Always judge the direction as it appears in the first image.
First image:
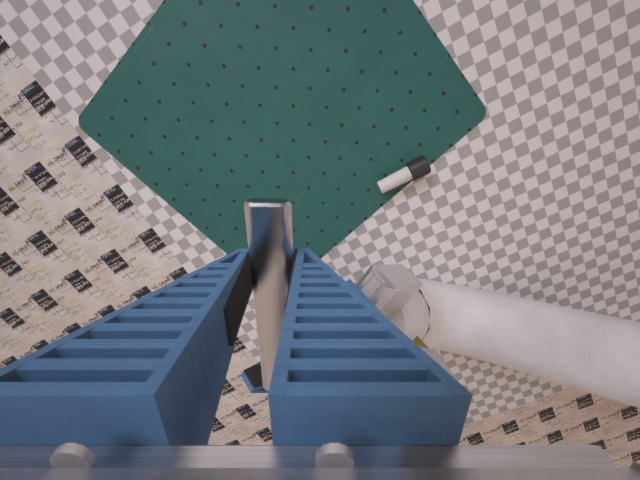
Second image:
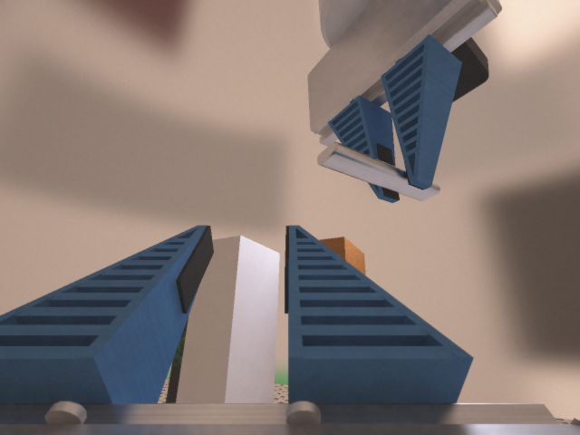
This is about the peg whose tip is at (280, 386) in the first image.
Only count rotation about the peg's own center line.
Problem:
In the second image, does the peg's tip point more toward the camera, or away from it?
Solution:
toward
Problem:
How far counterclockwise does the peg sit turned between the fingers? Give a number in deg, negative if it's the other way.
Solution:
-4
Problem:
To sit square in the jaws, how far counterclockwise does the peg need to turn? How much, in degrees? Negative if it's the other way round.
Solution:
4
